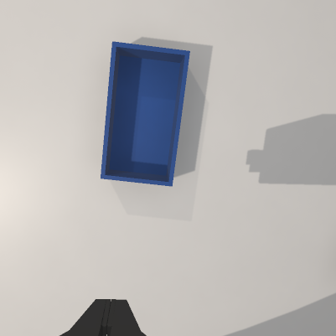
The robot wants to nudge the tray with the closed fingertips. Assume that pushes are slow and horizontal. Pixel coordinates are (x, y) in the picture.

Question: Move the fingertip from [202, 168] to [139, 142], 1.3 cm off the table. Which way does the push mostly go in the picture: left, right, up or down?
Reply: left

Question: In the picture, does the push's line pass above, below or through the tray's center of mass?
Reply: Below it

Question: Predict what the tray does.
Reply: It slides, and turns clockwise by about 35° (seen from above).
